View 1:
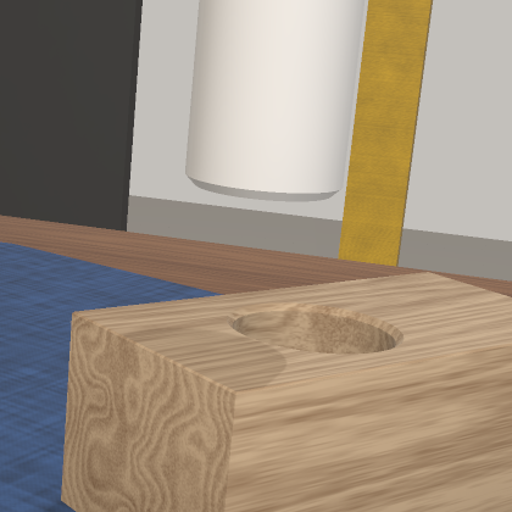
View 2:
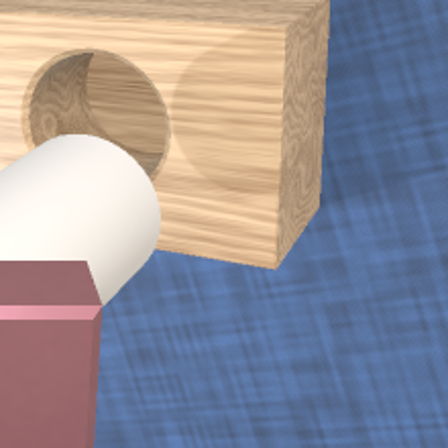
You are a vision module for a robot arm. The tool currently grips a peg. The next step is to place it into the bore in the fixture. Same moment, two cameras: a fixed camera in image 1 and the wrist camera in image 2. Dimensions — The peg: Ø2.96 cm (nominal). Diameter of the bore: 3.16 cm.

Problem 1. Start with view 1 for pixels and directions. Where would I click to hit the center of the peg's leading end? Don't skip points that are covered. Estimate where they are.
[262, 188]
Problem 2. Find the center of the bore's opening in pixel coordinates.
[314, 326]
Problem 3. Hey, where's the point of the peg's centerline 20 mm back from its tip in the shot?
[273, 80]
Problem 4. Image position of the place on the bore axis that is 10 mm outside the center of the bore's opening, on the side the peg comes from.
[320, 276]
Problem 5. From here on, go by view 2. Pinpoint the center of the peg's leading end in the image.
[89, 205]
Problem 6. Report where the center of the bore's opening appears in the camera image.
[92, 126]
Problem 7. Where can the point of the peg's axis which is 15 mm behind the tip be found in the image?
[55, 233]
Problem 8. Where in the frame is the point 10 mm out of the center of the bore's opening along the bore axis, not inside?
[73, 139]
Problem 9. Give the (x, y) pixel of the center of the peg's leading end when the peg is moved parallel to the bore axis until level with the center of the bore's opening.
[138, 165]
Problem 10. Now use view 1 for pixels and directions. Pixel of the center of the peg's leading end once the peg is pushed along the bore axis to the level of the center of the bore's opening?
[249, 321]
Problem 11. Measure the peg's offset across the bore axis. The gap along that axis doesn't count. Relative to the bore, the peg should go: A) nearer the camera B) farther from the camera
B
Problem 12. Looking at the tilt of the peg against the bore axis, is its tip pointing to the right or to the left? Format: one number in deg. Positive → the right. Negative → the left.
0
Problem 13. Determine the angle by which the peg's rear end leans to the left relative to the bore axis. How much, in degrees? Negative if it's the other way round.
0
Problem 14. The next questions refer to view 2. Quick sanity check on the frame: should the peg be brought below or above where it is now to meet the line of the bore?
Above
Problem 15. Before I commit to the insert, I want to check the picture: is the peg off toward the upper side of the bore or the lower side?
It's off toward the lower side in the picture.
